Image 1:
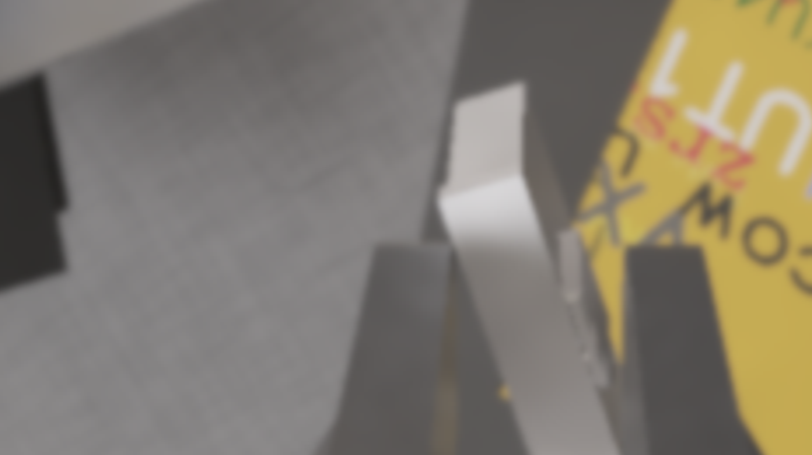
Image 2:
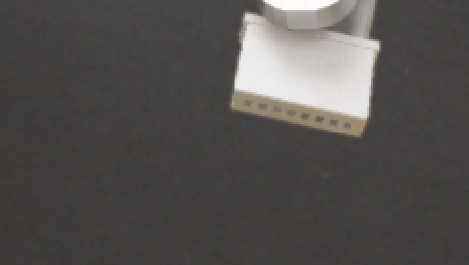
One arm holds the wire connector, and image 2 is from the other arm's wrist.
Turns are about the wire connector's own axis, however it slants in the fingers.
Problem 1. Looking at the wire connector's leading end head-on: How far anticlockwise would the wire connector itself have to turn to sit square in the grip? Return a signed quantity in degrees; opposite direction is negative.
18

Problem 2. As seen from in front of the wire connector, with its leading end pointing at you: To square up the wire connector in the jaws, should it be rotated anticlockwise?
yes
